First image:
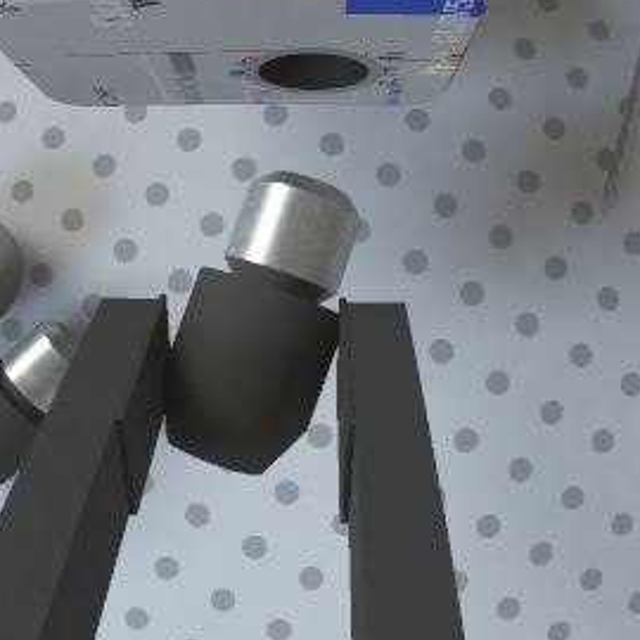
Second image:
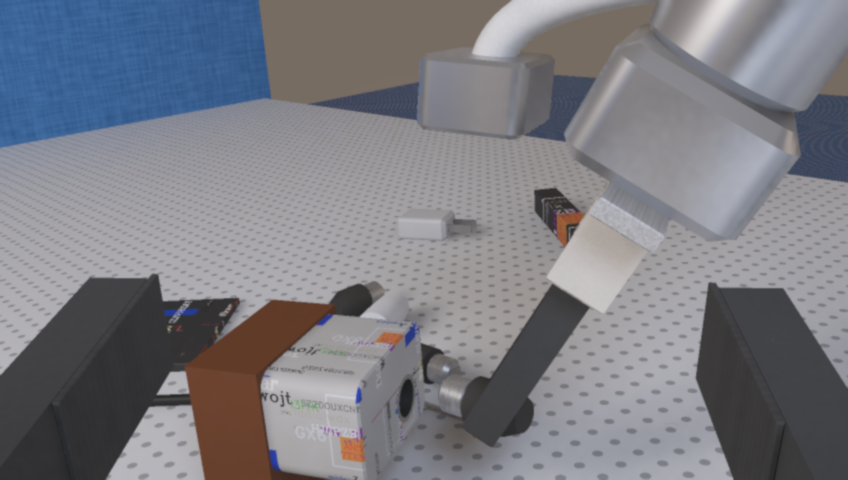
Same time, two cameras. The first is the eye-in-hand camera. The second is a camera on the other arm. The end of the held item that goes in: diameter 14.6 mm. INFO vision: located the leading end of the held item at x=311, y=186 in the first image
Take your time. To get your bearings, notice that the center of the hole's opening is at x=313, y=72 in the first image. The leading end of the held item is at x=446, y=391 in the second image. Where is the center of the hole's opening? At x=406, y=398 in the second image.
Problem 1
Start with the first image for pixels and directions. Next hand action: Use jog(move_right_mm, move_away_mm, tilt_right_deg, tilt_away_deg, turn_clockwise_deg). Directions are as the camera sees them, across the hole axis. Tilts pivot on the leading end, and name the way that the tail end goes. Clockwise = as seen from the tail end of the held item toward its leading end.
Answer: jog(0.2, 4.9, 19, 1, 0)
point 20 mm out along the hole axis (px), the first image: x=312, y=219
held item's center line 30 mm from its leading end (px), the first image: x=229, y=417
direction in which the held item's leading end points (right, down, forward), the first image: [0.34, -0.94, 0.09]
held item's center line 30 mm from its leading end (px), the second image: x=512, y=412
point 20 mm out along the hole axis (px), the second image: x=455, y=404
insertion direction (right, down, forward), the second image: [-0.94, -0.05, 0.35]
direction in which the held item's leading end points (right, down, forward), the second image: [-0.78, -0.14, 0.62]
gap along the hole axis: 17 mm
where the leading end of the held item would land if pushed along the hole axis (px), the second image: x=405, y=387
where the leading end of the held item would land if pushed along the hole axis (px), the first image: x=312, y=59
